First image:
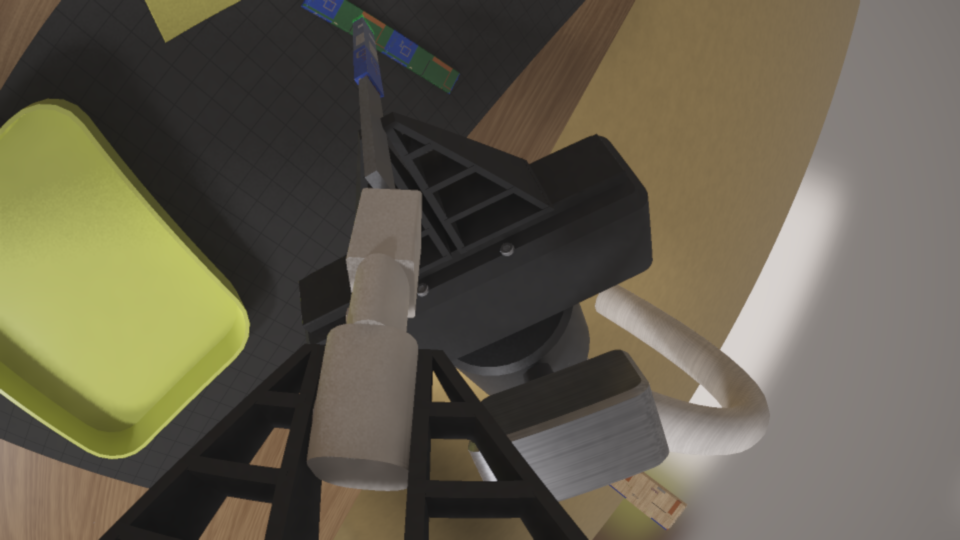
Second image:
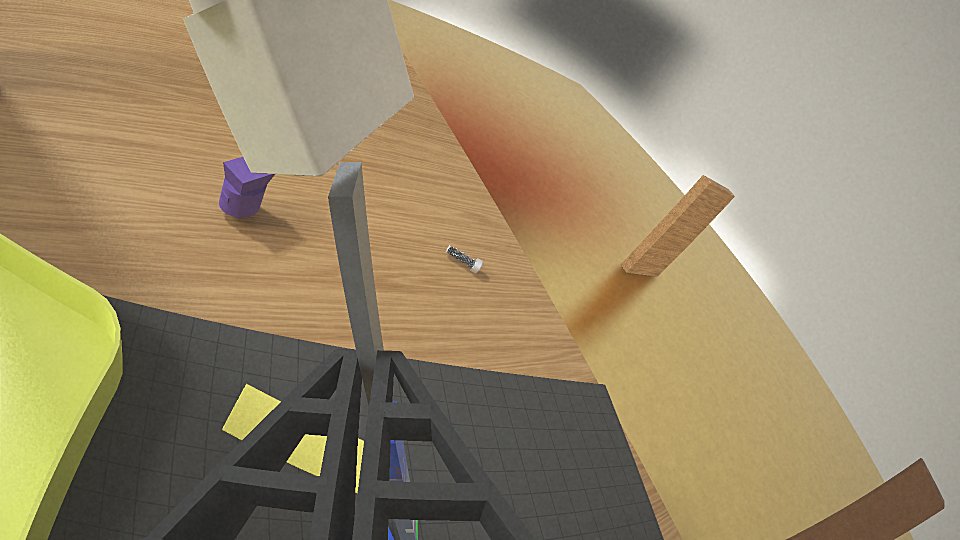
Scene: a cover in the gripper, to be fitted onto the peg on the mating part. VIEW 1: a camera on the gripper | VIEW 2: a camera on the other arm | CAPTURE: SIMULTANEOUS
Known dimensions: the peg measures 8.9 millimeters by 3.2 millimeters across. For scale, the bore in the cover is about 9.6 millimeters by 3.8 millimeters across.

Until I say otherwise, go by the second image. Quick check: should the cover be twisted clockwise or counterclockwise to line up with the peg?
counterclockwise
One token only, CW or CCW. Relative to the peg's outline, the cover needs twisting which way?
CCW
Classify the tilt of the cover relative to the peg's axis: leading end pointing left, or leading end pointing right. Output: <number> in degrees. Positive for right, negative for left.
13
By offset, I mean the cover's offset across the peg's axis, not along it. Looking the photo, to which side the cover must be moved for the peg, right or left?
Right
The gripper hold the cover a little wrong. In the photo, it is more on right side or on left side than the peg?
Left side
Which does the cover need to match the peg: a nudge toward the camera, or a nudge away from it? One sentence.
It needs a nudge away from the camera.
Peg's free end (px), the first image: (381, 187)
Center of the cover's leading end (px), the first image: (393, 219)
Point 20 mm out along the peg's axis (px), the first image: (388, 243)
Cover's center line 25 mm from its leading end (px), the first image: (379, 313)
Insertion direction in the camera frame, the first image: [-0.23, -0.68, 0.69]
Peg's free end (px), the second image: (345, 178)
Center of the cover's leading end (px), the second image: (334, 132)
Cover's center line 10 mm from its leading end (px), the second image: (305, 55)
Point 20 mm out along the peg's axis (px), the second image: (332, 30)
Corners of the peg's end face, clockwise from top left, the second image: (339, 162), (361, 161), (352, 196), (327, 196)
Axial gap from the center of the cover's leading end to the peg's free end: 8.5 mm
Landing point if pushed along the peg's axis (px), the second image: (341, 193)
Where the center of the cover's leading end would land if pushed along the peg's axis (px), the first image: (389, 198)
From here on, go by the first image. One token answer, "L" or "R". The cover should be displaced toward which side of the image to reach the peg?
L
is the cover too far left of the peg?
no
